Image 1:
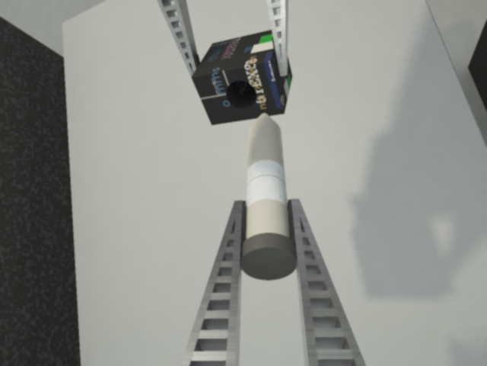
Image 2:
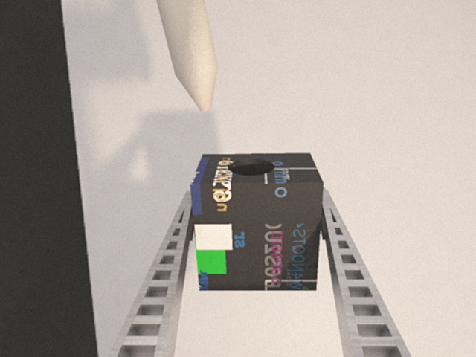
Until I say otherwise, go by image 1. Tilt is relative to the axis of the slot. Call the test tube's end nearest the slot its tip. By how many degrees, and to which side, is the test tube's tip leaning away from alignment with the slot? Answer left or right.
9 degrees, left

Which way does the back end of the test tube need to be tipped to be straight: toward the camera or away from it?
The back end needs to be tipped away from the camera.

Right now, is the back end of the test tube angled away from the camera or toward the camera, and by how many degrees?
Toward the camera, 4 degrees

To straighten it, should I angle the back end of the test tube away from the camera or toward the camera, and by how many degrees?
Away from the camera, 4 degrees

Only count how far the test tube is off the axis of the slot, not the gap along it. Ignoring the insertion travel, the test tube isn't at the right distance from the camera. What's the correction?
Move it farther from the camera.

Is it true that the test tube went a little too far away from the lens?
No

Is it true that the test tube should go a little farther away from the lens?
Yes

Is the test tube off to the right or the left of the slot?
It's off to the right.

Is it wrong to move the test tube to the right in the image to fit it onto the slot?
Yes
